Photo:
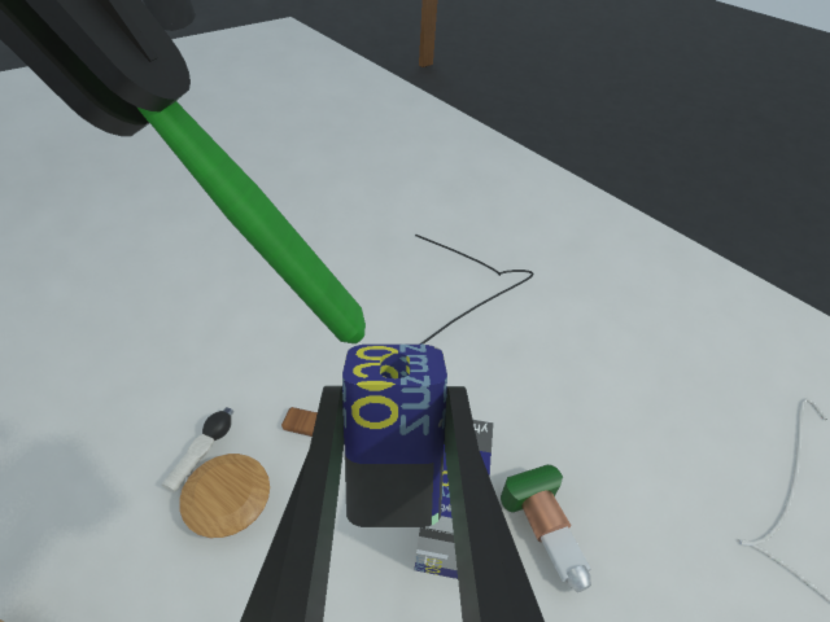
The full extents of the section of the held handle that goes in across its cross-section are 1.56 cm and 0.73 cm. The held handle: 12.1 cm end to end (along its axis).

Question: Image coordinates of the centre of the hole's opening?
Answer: (395, 365)
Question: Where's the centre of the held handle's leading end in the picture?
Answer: (359, 333)
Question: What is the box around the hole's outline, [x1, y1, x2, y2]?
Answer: [379, 353, 410, 378]
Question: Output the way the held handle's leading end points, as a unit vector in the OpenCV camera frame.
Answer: [0.55, 0.69, 0.47]
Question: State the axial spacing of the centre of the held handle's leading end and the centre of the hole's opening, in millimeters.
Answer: 10.2 mm
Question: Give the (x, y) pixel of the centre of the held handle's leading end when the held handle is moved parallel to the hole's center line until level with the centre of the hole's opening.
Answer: (359, 365)
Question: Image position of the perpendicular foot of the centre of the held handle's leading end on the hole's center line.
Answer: (395, 333)
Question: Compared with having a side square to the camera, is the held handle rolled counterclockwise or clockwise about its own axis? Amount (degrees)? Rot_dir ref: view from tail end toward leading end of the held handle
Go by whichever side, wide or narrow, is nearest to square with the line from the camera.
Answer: clockwise, 25.5 deg
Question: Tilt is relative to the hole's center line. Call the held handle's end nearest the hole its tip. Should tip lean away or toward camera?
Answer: toward
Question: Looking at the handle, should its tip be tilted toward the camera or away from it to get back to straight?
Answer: toward
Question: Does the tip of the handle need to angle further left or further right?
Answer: Further left
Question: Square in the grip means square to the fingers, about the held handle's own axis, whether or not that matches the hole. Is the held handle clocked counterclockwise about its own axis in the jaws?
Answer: yes
